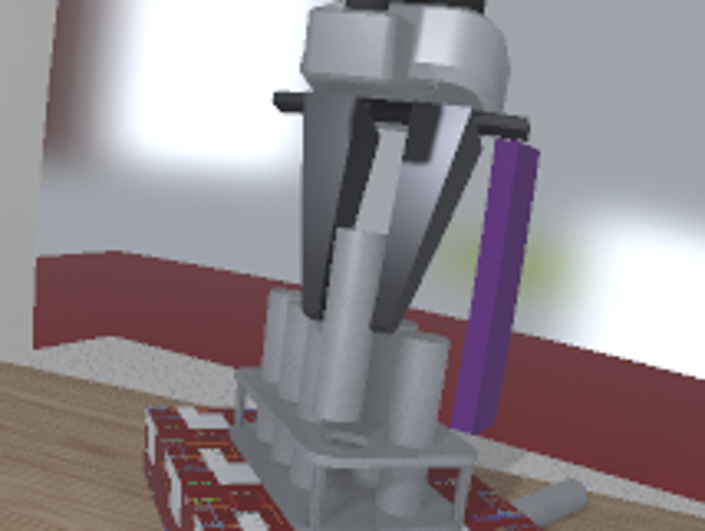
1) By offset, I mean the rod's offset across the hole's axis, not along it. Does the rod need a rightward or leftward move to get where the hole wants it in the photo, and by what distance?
Rightward, 4.6 mm

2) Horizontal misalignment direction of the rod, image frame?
left

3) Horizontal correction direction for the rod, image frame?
right
